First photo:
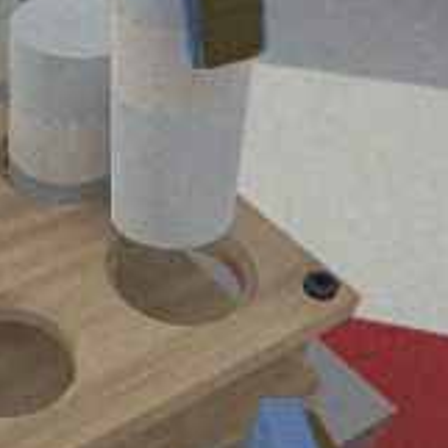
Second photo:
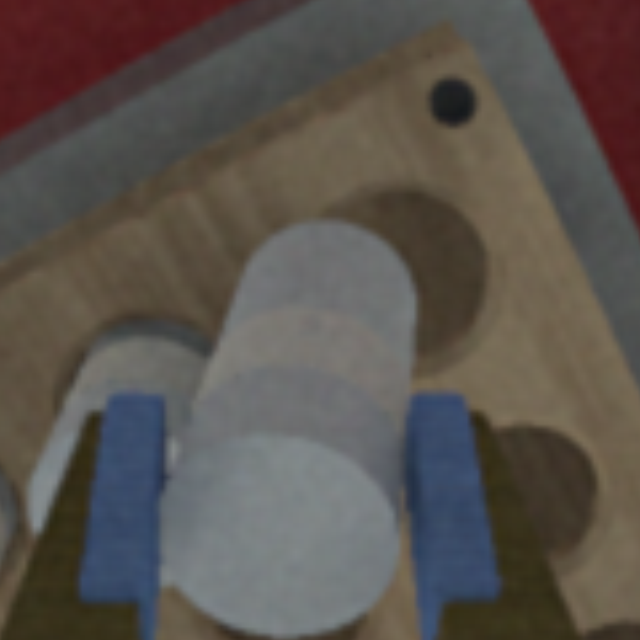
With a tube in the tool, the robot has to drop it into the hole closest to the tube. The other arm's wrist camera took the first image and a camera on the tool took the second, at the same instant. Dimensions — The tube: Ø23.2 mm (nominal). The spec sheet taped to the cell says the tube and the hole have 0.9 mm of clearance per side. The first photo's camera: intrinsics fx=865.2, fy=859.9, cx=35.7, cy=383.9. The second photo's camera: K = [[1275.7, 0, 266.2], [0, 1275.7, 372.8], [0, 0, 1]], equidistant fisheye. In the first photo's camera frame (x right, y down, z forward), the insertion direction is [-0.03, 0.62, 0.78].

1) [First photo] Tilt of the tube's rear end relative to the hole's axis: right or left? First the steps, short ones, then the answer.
Tip at [171, 215]
30 mm back along its center line: [181, 67]
If it were straight, that would be at [200, 74]
The difference has a component of 20.4 px left
At about 6.1 px/mm, that's 20.4 / 6.1 = 3.3 mm
Its rear end leans asin(3.3 / 30) = 6° that way, so its tip points right
Answer: left
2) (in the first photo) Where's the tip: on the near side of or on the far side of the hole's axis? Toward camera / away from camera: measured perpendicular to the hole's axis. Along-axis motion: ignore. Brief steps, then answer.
The first photo: tip at [171, 215], hole at [181, 269]
The second photo: tip at [327, 300], hole at [400, 283]
Let g be the gap along the axis, d the offset away from the first photo's camera, and s the offset to the right in the first photo
s ≈ -4.0 mm
In the first photo it looks 9.7 mm out along the axis: 0.73 g + 0.68 d + 0.01 s = 9.7
In the second photo it looks -9.9 mm across the axis (right is positive): -0.87 d + 0.5 s = -9.9
Solving: g = 4.9 mm, d = 9.1 mm
Answer: far side
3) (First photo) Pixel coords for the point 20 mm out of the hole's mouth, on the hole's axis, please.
[200, 185]
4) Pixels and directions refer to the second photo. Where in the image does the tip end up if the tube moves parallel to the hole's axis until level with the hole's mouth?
[327, 288]
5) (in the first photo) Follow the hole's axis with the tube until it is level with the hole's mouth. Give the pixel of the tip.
[167, 234]
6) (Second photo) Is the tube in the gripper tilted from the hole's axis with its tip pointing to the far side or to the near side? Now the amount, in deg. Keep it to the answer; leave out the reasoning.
4 degrees to the near side
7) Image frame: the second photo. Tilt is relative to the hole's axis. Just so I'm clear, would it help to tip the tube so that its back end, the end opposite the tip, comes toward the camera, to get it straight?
Yes
